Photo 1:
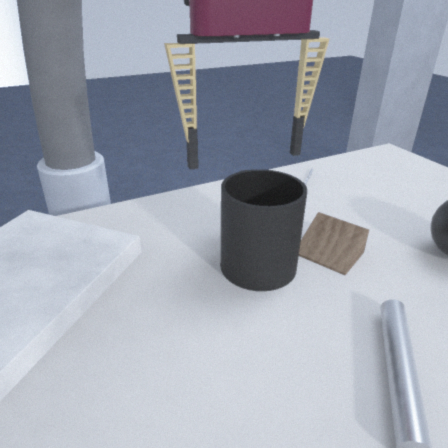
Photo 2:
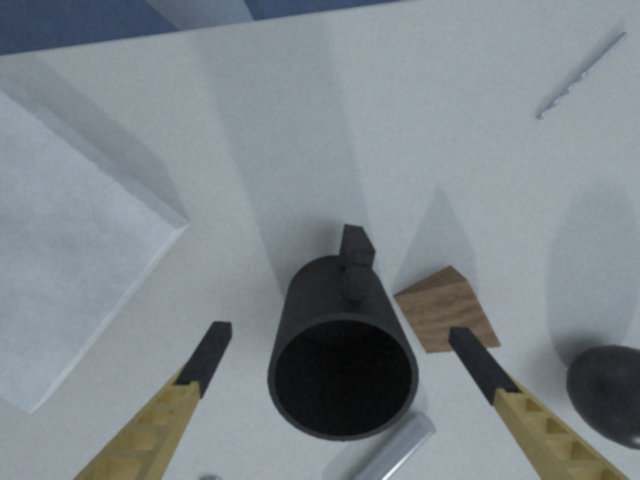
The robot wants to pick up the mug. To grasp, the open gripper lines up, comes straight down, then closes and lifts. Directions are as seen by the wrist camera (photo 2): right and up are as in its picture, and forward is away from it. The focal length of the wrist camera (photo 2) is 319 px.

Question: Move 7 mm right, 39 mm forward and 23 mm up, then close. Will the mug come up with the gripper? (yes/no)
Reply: yes

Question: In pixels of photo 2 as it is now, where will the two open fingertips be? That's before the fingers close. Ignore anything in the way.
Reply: (265, 269) and (433, 273)

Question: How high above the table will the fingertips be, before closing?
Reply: 55 mm

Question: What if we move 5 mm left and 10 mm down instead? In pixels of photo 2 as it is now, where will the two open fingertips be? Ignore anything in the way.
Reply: (221, 352) and (437, 357)
